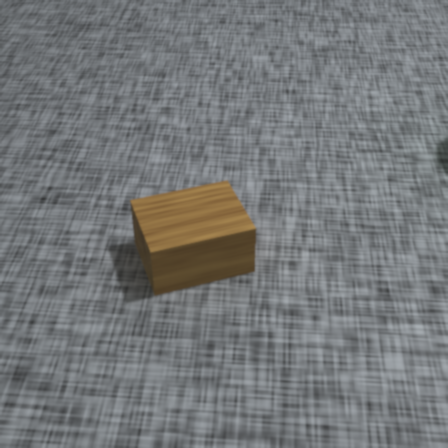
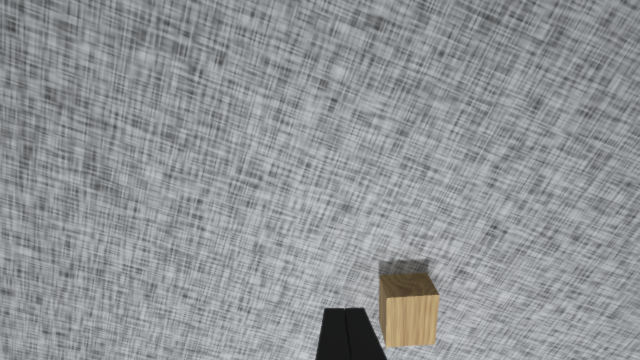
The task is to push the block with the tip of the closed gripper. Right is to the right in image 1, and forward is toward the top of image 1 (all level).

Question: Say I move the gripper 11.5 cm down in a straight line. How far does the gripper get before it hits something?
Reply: All the way
